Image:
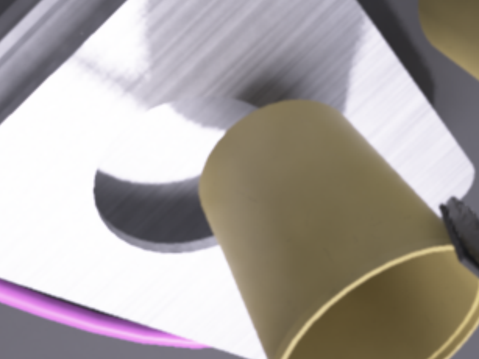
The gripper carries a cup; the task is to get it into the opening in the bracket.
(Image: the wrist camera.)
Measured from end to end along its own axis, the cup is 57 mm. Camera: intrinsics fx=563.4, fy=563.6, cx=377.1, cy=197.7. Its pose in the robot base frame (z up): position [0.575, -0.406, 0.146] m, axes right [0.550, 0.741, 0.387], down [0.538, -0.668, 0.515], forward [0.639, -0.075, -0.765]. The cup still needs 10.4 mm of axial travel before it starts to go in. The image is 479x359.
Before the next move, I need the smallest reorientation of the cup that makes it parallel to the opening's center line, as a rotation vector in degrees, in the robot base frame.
[0, 0, 0]
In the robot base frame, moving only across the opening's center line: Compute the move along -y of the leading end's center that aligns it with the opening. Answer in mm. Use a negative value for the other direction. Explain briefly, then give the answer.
Move right ≈ -20.0 mm, along [0.33, 0.94, -0.06]
Move to the far side ≈ -2.0 mm, along [0.92, -0.33, -0.18]
y: -20.0 × 0.94 + -2.0 × -0.33 = -18.1 mm
So: +18.1
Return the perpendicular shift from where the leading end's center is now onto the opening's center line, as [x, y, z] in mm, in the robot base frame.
[-8.4, -18.2, 1.7]
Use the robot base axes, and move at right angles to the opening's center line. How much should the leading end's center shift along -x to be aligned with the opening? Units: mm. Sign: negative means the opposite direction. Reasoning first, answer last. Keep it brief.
Move right ≈ -20.0 mm, along [0.33, 0.94, -0.06]
Move to the far side ≈ -2.0 mm, along [0.92, -0.33, -0.18]
x: -20.0 × 0.33 + -2.0 × 0.92 = -8.4 mm
So: +8.4
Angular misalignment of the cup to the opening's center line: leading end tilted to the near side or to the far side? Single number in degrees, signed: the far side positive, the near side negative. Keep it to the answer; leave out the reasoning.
0
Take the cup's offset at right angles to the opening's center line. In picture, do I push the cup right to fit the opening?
No
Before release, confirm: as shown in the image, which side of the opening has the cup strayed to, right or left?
Right
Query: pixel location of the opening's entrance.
[199, 182]
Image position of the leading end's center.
[283, 173]
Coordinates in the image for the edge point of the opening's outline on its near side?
[151, 110]
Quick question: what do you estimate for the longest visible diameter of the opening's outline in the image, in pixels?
203
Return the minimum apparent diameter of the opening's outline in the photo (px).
151
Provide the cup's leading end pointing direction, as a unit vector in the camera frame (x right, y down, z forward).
[-0.49, -0.61, 0.63]
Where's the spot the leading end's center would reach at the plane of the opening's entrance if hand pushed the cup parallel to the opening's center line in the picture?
[269, 151]
